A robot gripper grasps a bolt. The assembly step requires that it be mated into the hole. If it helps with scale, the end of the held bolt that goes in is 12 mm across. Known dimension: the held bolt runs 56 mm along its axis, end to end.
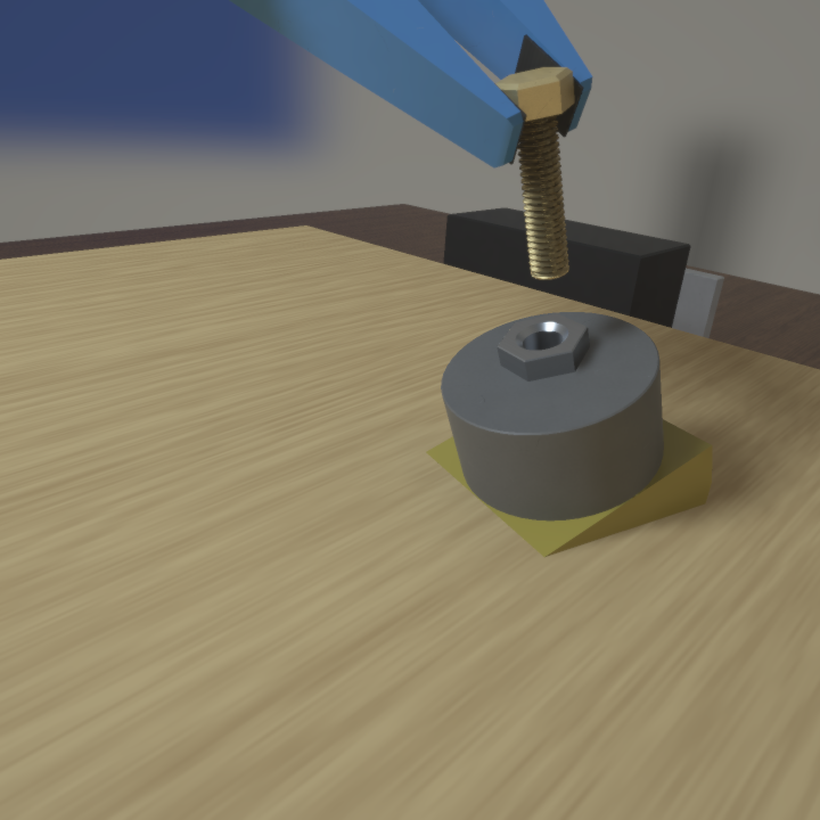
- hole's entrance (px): (541, 335)
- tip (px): (549, 272)
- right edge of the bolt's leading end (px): (568, 269)
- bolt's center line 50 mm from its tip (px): (533, 100)
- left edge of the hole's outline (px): (521, 339)
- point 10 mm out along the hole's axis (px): (537, 309)
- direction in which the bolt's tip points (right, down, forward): [0.20, 0.82, 0.54]
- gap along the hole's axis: 21 mm
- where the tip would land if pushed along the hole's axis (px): (558, 329)
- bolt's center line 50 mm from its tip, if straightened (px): (525, 103)
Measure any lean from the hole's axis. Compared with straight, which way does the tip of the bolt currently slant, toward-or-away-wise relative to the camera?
Toward the camera
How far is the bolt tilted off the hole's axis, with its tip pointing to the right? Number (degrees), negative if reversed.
-3
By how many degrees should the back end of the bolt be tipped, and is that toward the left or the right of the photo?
3°, toward the left.
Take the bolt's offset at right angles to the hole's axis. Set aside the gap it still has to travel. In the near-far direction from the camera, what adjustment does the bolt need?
Move it nearer the camera.
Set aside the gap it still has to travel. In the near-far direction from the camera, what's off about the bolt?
It's too far from the camera.
